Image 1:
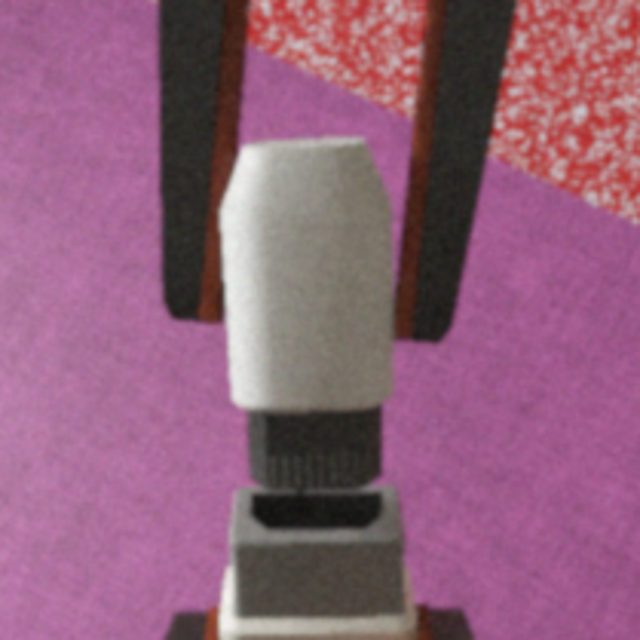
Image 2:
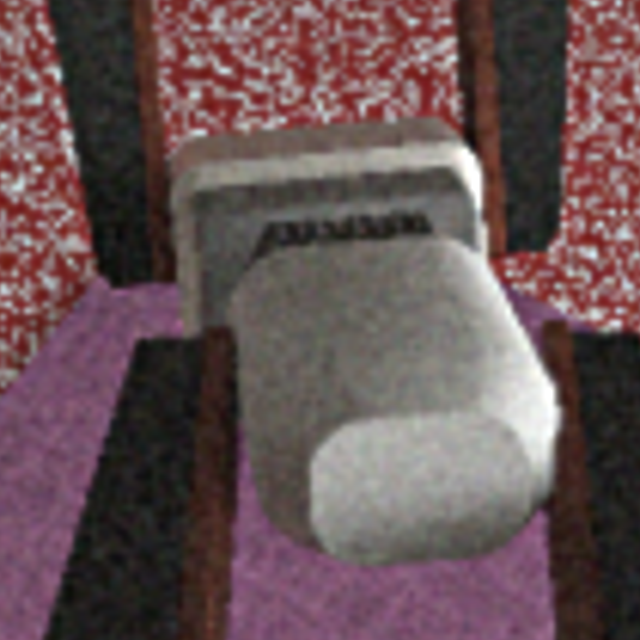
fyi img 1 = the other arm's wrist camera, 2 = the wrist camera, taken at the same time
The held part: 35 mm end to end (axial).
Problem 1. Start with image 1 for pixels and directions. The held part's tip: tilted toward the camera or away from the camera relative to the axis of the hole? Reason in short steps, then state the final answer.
If it were straight, the held part would be seen about 66° from end-on
It's seen about 71° from end-on
Its rear end leans 71 - 66 = 5° away from the camera, so its tip points toward the camera
Answer: Toward
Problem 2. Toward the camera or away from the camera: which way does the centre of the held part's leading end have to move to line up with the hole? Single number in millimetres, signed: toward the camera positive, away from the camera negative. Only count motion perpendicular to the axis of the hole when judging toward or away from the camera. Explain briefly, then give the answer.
Image 1: tip at (316, 476), hole at (316, 510)
Image 2: tip at (348, 284), hole at (344, 307)
Let g be the gap along the axis, d the offset away from image 1's camera, and s the offset to the right in image 1
s ≈ 0.0 mm
In image 1 it looks 3.7 mm out along the axis: 0.9 g + 0.43 d = 3.7
In image 2 it looks -1.3 mm out along the axis: 0.25 g + 0.94 d - 0.25 s = -1.3
Solving: g = 5.5 mm, d = -2.8 mm
Answer: -2.8
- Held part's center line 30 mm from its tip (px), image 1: (306, 192)
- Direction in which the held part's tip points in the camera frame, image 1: [0.05, 0.91, 0.41]
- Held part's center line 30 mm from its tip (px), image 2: (408, 456)
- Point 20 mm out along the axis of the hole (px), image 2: (372, 384)
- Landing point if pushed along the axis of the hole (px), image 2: (341, 266)
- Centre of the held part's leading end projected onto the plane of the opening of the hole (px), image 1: (317, 521)
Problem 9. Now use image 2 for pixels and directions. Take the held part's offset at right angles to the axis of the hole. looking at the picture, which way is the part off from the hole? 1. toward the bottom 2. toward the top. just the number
2
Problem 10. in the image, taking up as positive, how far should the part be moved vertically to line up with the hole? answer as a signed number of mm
-2.8 mm
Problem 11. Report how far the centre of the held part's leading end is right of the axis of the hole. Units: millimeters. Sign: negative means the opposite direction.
-0.3
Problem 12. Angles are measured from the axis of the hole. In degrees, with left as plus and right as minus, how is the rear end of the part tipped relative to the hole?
-2°
